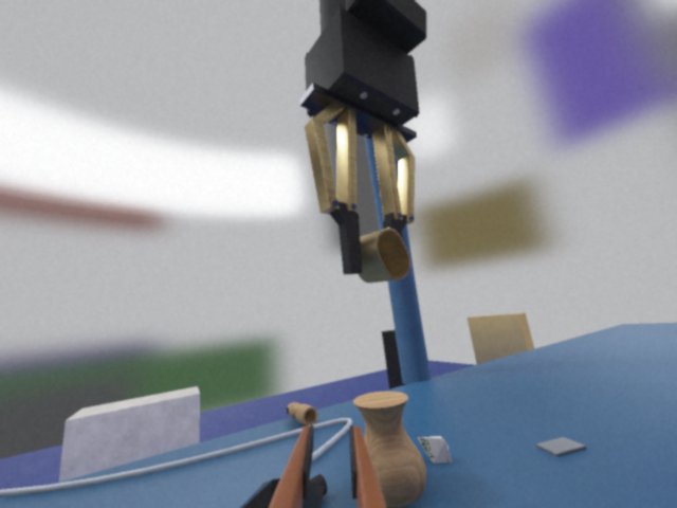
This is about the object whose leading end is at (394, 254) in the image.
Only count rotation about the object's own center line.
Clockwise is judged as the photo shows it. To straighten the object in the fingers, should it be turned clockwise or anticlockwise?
clockwise
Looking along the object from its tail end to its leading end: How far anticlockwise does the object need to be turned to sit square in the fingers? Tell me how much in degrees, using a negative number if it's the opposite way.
31
